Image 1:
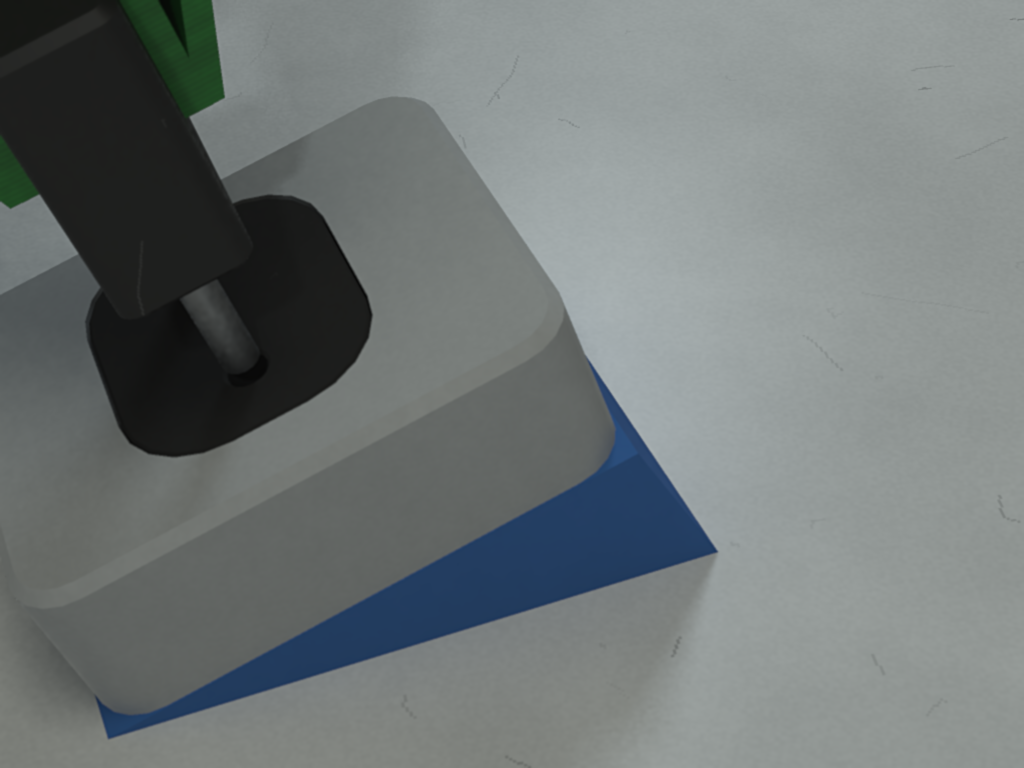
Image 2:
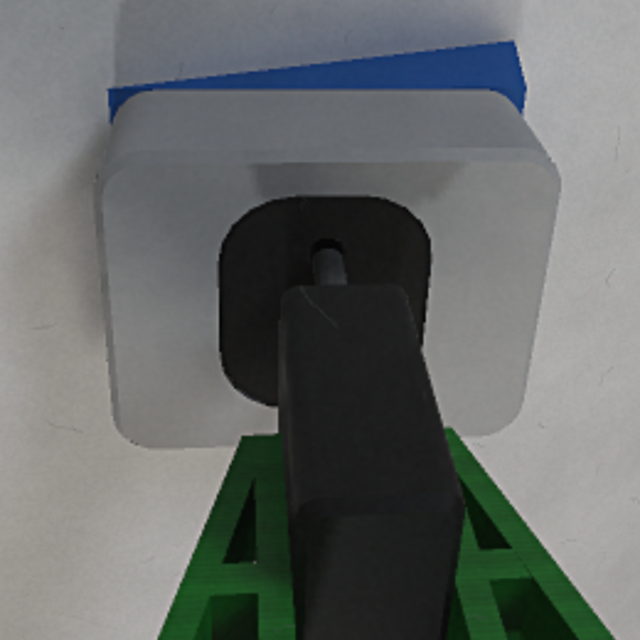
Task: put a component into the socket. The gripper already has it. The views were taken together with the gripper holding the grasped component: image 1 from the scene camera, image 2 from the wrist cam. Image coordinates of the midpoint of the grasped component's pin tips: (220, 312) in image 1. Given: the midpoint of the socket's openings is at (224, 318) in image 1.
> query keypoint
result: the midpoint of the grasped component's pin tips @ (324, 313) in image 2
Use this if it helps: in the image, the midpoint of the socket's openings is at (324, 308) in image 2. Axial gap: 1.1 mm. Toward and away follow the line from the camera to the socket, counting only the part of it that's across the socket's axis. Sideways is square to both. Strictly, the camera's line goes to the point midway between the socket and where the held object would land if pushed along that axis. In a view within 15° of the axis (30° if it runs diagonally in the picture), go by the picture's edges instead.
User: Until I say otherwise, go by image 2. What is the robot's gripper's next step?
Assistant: It's lined up and straight, so slide it straight in.
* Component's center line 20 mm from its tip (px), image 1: (142, 183)
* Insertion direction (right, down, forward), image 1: [0.30, 0.65, 0.69]
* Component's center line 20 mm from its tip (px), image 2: (338, 414)
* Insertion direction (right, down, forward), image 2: [-0.09, -0.43, 0.90]
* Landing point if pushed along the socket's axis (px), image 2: (323, 309)
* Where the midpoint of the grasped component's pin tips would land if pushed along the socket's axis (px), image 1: (224, 319)
